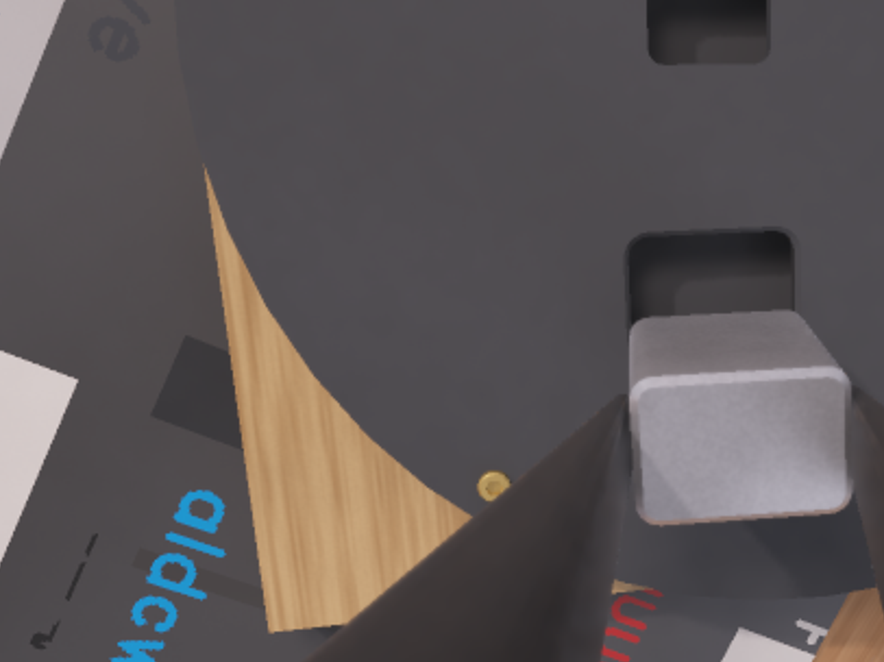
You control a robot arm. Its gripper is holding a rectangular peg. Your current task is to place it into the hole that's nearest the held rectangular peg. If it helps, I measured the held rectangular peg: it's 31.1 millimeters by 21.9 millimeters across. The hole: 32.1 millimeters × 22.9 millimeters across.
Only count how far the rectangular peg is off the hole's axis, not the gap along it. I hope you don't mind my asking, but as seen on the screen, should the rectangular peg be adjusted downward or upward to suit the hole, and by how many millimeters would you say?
Upward, 10.9 mm
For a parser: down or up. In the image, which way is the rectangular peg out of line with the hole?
down
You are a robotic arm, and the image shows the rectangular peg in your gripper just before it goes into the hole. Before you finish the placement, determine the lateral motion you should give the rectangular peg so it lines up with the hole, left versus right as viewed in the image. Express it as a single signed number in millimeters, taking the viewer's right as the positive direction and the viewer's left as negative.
+2.6 mm
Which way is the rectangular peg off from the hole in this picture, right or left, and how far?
Left, 2.6 mm
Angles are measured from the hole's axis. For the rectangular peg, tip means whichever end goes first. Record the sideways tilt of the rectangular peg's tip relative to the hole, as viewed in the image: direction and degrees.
Right, 7°
